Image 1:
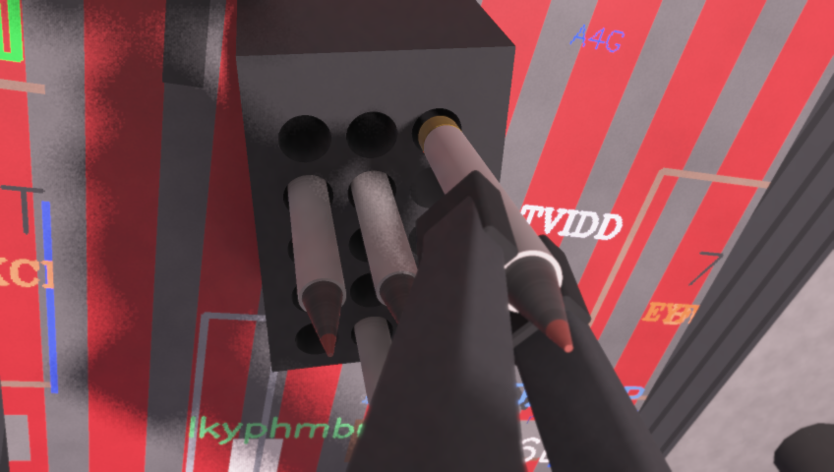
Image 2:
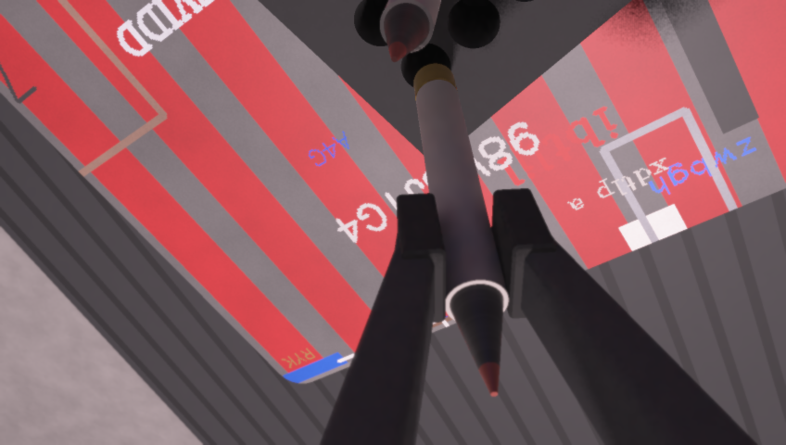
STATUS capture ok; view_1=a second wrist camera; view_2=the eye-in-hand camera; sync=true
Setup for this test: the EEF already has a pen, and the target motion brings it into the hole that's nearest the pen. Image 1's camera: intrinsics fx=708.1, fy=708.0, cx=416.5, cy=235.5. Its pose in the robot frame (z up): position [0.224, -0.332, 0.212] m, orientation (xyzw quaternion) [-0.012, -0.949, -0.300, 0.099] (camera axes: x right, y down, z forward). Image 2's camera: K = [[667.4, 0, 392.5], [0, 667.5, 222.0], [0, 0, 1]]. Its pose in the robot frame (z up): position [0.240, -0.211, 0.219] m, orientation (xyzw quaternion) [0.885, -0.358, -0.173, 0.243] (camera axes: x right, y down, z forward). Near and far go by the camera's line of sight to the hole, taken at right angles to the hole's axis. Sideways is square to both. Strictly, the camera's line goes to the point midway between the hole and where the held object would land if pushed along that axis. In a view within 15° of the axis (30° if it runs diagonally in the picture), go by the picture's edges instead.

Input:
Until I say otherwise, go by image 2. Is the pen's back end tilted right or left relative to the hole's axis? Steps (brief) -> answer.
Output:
Leading end at [433, 80]
50 mm back along its center line: [455, 194]
If it were straight, that would be at [413, 175]
The difference has a component of 46.1 px right
At about 4.94 px/mm, that's 46.1 / 4.94 = 9.3 mm
Its back end leans asin(9.3 / 50) = 11° that way, so its leading end points left
Answer: right

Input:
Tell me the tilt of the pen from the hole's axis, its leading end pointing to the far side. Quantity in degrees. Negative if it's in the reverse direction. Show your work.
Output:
Leading end at [433, 80]
50 mm back along its center line: [455, 194]
If it were straight, that would be at [413, 175]
The difference has a component of 11.5 px to the far side
At about 4.26 px/mm, that's 11.5 / 4.26 = 2.7 mm
Its back end leans asin(2.7 / 50) = 3° that way, so its leading end points to the near side
Answer: -3

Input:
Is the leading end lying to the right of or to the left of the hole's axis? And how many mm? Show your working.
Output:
Leading end at [433, 80], hole at [425, 67]
Gap along the axis ≈ 7.1 mm
Pushed straight in, it lands at [435, 70]
Its miss has a component of 10.5 px right
Scale that way ≈ 3.69 px/mm
Offset = 10.5 / 3.69 = 2.8 mm
Answer: right, 2.8 mm
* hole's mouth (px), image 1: [436, 131]
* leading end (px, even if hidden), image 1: [438, 135]
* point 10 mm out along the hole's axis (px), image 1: [445, 149]
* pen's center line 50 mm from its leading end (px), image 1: [482, 207]
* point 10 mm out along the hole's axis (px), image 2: [422, 81]
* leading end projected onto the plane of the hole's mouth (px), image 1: [432, 123]
